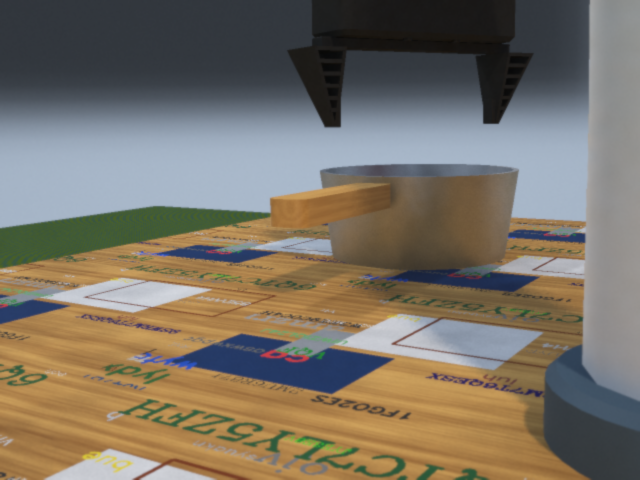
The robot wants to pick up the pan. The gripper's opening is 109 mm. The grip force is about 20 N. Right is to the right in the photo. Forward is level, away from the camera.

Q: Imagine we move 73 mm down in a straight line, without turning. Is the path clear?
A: No
